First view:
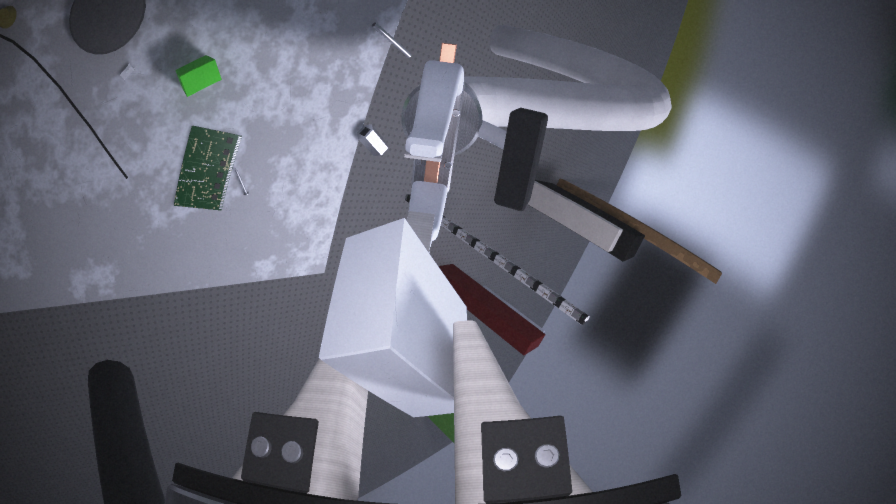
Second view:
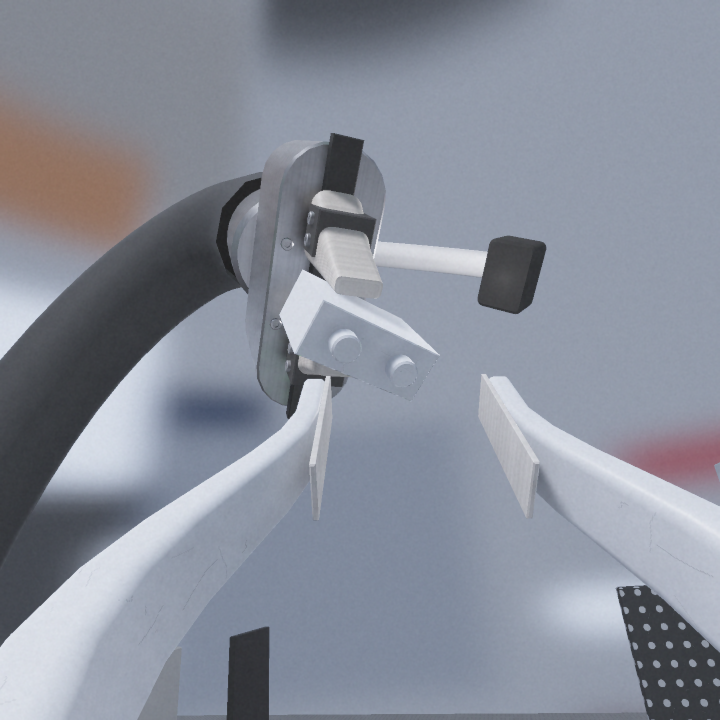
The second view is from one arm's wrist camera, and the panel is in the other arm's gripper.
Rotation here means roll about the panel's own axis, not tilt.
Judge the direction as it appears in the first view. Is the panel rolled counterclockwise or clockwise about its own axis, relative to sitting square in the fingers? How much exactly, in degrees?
19° counterclockwise

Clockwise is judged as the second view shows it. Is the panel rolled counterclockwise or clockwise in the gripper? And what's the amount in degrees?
19° clockwise

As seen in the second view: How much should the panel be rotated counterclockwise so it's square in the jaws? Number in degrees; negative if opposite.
19

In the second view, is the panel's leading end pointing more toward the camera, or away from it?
toward
